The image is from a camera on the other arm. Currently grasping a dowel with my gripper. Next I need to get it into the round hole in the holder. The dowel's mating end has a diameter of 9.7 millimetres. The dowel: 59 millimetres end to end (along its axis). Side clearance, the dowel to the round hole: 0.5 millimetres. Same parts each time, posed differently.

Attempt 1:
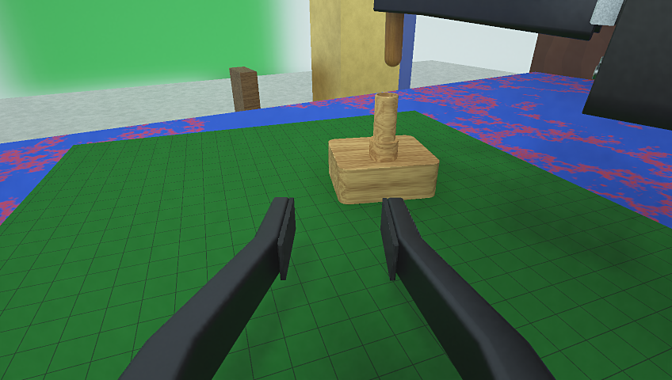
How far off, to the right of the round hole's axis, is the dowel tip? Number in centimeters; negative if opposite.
0.23

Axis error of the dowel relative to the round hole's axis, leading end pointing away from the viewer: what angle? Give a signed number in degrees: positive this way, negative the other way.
2

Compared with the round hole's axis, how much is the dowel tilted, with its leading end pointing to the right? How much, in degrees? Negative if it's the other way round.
1

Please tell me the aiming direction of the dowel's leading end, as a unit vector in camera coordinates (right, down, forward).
[0.03, 0.87, 0.49]

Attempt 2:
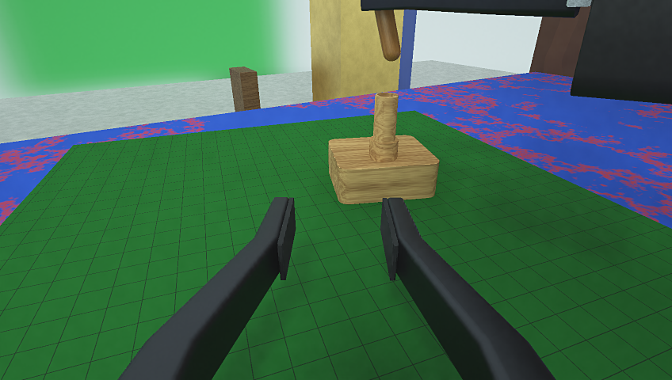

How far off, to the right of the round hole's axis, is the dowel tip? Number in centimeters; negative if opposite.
0.25

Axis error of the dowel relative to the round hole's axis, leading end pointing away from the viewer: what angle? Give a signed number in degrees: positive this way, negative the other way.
-8

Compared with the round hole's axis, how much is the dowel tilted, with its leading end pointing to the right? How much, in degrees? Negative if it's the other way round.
15

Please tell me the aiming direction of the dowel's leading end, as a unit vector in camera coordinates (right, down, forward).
[0.24, 0.93, 0.29]

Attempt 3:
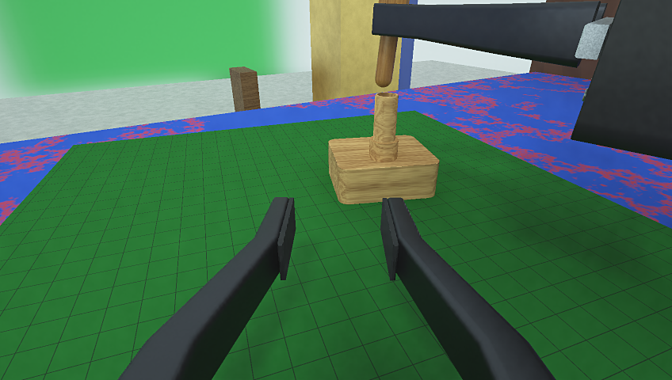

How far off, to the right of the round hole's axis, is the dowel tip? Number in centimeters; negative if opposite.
-0.28

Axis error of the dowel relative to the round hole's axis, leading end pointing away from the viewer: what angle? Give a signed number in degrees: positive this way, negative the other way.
-4

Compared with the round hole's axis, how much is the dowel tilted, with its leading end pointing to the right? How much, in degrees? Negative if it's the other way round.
-5

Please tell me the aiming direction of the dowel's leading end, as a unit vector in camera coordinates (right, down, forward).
[-0.09, 0.91, 0.41]

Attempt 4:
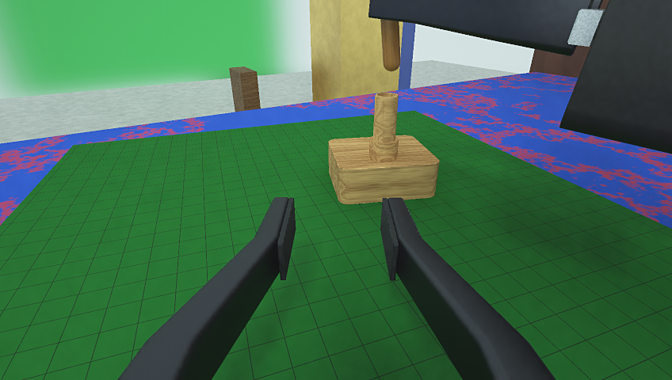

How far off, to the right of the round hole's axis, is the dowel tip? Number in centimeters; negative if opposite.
0.22

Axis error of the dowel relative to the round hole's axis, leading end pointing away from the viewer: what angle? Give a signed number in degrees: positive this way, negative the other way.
-1

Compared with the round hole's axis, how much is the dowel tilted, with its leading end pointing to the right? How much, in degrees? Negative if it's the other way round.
7

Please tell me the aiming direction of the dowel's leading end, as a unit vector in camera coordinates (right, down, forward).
[0.11, 0.90, 0.42]

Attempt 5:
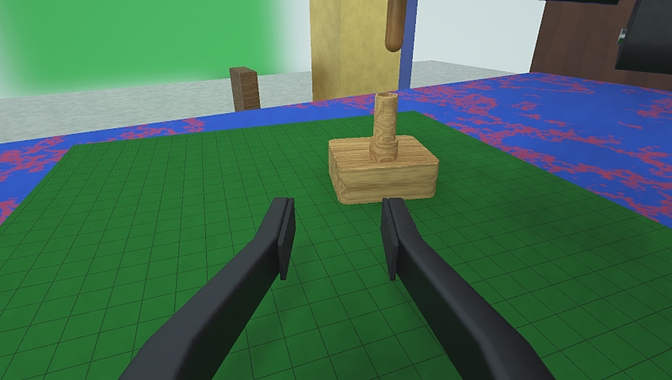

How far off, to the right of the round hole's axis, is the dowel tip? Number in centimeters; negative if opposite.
0.20

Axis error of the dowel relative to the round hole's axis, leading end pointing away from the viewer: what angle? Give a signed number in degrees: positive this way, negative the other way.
-2

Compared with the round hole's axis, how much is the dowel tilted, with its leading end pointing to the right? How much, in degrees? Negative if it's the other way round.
-1

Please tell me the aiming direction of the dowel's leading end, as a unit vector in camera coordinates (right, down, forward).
[-0.02, 0.90, 0.43]

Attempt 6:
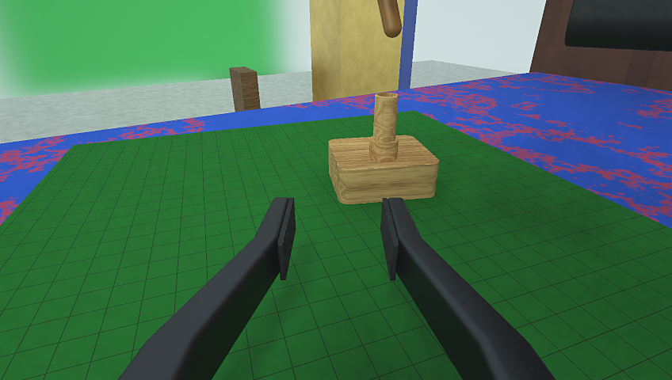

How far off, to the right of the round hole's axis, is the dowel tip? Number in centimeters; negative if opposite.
0.22

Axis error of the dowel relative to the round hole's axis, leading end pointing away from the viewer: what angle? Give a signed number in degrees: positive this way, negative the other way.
-11

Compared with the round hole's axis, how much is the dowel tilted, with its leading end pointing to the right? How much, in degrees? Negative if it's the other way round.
16

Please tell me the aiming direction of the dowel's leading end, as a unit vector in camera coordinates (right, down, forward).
[0.25, 0.94, 0.24]

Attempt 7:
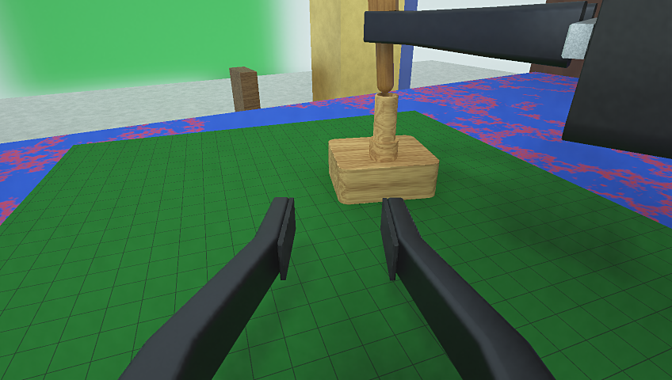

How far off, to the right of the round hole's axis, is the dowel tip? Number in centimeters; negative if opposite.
-0.08

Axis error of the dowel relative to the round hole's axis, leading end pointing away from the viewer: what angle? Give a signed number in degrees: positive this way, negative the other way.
-3

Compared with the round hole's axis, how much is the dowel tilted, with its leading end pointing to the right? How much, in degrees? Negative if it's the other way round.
5

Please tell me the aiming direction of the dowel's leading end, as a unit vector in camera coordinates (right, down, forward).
[0.08, 0.91, 0.40]

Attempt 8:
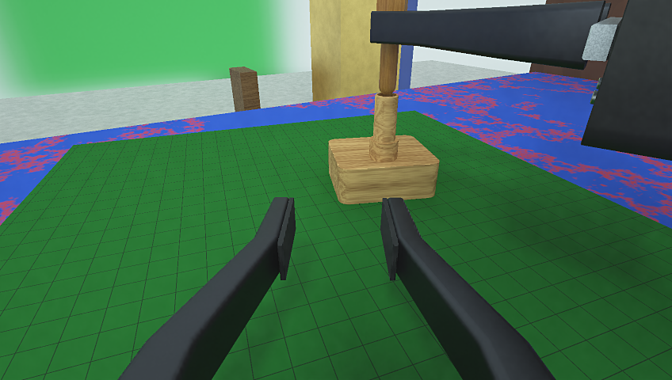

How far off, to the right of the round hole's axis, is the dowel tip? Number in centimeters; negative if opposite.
0.00

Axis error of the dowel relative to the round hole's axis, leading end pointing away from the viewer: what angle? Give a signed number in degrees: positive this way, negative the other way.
0

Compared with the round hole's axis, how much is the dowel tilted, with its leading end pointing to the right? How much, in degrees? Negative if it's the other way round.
0

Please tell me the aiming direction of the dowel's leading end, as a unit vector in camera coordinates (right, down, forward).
[0.00, 0.89, 0.45]
